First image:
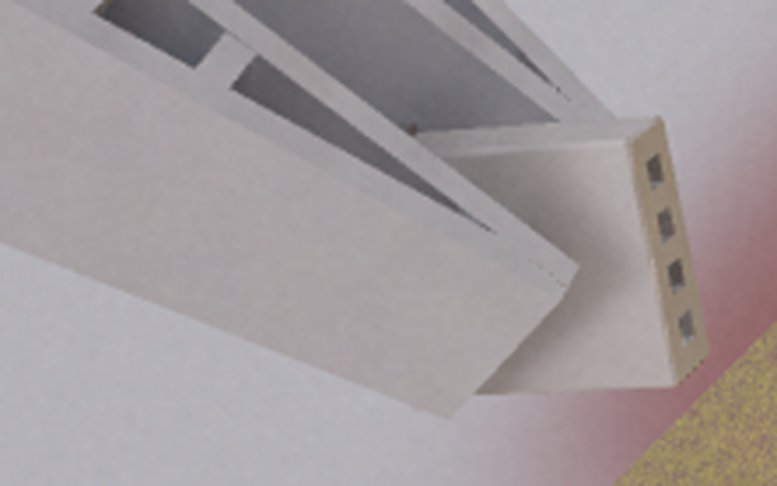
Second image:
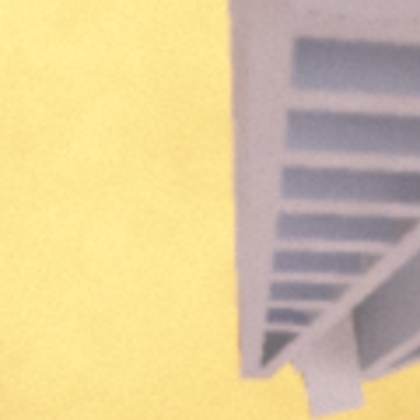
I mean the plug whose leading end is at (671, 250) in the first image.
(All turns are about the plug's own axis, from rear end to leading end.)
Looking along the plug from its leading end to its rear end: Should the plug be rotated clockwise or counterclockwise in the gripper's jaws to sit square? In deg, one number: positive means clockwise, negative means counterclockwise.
-18
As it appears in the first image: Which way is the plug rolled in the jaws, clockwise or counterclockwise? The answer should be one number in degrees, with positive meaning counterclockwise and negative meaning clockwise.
-18
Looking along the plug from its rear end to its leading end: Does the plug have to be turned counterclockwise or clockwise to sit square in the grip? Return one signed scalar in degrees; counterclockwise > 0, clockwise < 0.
-18
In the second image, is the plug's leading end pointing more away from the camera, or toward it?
Away
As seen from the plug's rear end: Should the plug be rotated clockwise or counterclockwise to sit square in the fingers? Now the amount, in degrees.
Clockwise, 18 deg
